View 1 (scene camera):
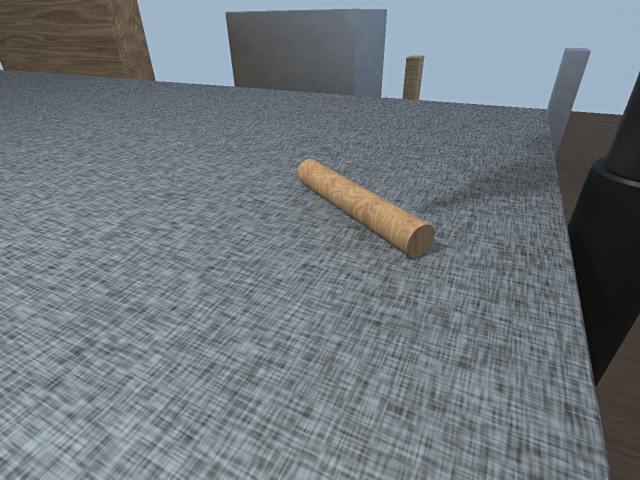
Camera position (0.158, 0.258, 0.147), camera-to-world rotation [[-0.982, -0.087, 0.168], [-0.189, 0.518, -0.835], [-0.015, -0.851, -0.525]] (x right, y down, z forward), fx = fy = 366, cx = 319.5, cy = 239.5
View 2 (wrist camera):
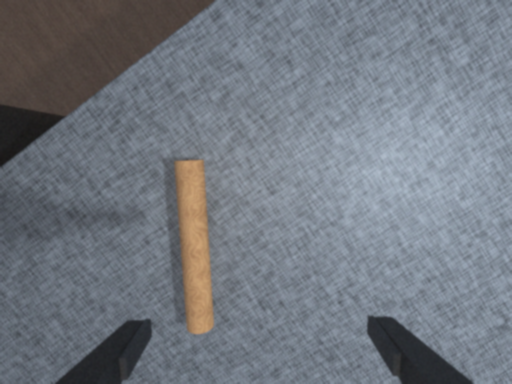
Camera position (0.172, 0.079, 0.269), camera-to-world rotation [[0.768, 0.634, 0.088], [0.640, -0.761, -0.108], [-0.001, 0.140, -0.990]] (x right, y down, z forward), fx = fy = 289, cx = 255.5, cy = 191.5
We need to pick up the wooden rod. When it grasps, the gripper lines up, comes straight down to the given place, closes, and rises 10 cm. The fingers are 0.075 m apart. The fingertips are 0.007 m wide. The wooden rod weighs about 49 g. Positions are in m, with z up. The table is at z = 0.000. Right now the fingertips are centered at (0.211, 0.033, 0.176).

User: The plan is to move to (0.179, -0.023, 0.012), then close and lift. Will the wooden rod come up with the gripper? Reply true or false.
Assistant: true

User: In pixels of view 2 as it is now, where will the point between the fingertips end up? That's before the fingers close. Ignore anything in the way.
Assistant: (190, 242)

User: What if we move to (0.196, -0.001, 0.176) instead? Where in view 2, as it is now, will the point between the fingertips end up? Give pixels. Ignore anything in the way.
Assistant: (163, 367)

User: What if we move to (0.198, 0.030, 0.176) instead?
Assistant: (224, 308)

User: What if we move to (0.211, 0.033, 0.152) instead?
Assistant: (258, 292)

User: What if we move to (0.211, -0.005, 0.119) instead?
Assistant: (214, 313)

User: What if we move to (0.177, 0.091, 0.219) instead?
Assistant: (327, 114)

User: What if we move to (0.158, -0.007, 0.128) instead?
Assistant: (128, 263)

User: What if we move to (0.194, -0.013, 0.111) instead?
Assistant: (184, 297)
